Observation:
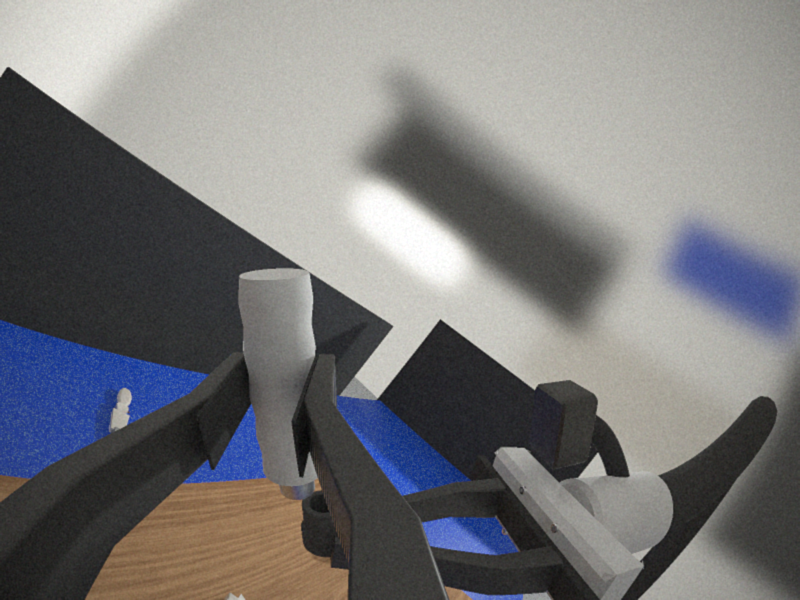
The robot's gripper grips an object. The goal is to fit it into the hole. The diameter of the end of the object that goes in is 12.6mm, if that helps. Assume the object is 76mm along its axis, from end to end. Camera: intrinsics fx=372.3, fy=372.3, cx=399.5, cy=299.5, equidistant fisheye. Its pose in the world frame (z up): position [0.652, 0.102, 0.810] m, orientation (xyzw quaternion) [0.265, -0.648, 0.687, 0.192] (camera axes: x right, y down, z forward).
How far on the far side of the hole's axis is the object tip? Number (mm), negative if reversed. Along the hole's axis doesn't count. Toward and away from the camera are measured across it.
-14.3
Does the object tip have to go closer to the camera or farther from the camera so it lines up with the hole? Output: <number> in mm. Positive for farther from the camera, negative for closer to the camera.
14.3
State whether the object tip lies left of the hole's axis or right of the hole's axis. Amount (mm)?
9.7 mm left
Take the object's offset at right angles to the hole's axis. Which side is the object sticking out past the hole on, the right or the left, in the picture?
left
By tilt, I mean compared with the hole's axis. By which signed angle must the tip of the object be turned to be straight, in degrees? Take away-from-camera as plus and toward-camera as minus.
-5°
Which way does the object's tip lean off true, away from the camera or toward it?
Away
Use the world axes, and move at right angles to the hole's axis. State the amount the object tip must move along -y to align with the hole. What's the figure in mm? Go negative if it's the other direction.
16.4
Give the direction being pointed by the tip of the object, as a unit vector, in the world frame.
[-0.55, -0.31, -0.77]
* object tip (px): (297, 488)
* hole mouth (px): (324, 502)
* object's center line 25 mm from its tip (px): (288, 431)
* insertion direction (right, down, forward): [-0.04, 0.99, 0.13]
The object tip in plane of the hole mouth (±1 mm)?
no
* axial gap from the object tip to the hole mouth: 18.4 mm
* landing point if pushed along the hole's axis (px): (302, 526)
